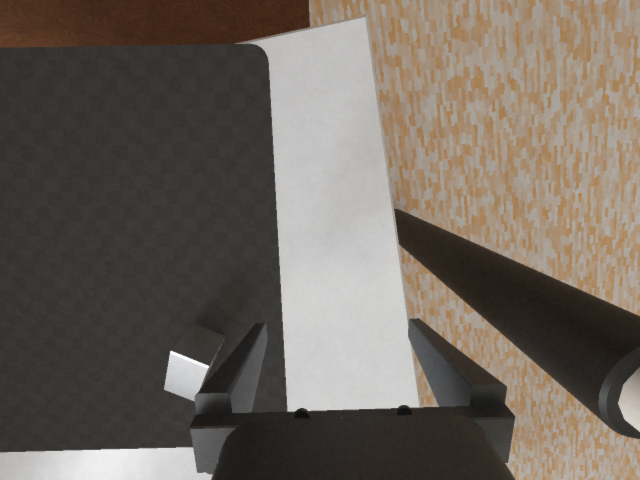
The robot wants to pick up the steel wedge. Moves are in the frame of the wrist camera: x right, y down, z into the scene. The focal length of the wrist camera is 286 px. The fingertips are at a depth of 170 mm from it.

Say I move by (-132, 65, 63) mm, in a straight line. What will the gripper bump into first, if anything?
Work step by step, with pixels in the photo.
Path of the gripper's tip: (337, 329) to (170, 385)
Height above the table: 46 mm to -2 mm
After 48 mm, a finger hits the steel wedge at (202, 364).
Answer: The steel wedge

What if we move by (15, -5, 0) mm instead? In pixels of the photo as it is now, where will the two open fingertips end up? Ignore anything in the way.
(292, 324) and (433, 319)

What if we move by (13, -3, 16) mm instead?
(290, 319) and (419, 315)

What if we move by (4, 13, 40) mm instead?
(282, 331) and (396, 328)
